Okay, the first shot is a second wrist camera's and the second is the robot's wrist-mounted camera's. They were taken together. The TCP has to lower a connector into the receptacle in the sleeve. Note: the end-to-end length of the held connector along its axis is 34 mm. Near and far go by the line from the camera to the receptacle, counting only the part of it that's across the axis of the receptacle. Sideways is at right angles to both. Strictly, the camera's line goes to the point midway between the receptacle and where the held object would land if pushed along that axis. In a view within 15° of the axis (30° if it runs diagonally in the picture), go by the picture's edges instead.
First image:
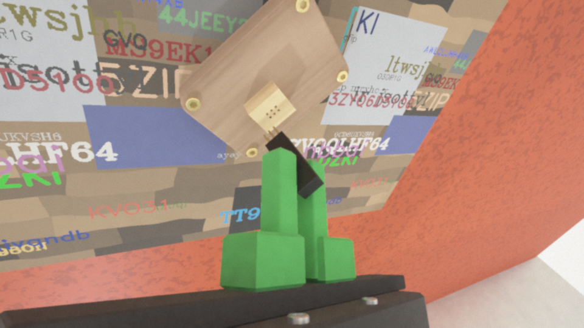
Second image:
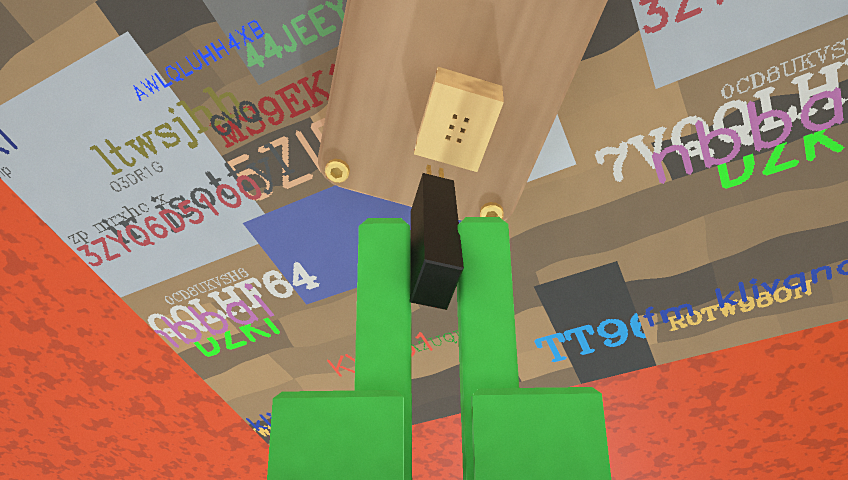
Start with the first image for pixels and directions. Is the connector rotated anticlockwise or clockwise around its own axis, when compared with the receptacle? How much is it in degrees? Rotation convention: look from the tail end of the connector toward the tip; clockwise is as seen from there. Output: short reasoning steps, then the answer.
Across its tip, its midline runs from (265, 137) to (275, 128)
Matched to the receptacle, that would run from (265, 137) to (275, 127)
So it's rolled about 0°
So: 0°
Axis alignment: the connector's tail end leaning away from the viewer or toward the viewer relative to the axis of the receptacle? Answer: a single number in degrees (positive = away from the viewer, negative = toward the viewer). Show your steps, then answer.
Tip at (270, 132)
30 mm back along its center line: (305, 180)
If it were straight, that would be at (298, 180)
The difference has a component of 4.1 px away from the viewer
At about 1.9 px/mm, that's 4.1 / 1.9 = 2.2 mm
Its tail end leans asin(2.2 / 30) = 4° that way, so its tip points toward the viewer
So: 4
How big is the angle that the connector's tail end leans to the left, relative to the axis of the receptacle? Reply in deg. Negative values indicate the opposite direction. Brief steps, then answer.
Tip at (270, 132)
30 mm back along its center line: (305, 180)
If it were straight, that would be at (298, 180)
The difference has a component of 5.4 px to the right
At about 2.96 px/mm, that's 5.4 / 2.96 = 1.8 mm
Its tail end leans asin(1.8 / 30) = 3° that way, so its tip points to the left
So: -3
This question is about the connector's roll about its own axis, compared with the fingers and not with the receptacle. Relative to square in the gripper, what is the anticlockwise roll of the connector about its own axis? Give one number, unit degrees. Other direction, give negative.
-16
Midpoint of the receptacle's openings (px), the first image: (273, 112)
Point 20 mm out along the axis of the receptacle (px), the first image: (289, 136)
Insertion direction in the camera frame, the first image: [-0.37, -0.62, 0.70]
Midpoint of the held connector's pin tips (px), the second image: (431, 179)
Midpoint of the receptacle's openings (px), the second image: (457, 129)
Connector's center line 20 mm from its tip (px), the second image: (433, 235)
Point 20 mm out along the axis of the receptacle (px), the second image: (453, 175)
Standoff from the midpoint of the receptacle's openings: 14.7 mm
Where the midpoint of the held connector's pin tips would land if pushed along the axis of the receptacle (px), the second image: (435, 145)
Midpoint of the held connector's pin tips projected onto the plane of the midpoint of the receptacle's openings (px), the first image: (260, 115)
